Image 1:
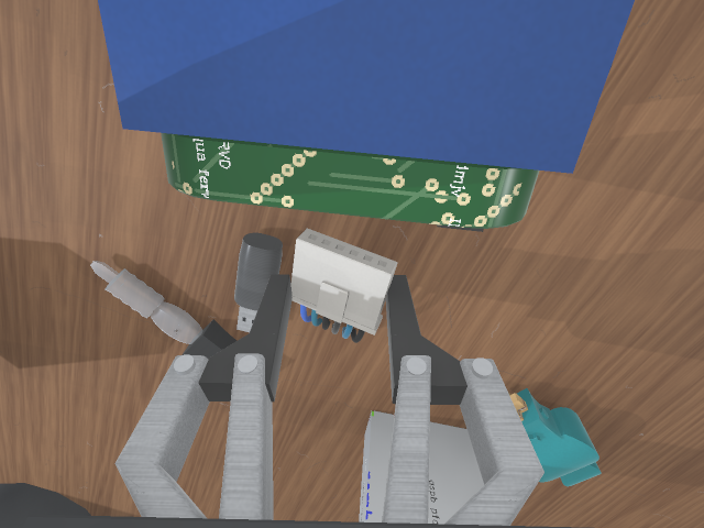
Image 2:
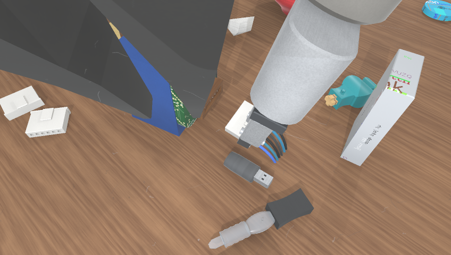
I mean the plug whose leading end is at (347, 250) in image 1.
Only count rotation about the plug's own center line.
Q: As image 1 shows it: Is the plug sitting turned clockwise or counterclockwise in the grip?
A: clockwise
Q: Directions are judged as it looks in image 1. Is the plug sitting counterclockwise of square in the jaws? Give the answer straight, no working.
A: no
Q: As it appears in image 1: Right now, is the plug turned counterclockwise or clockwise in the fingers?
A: clockwise
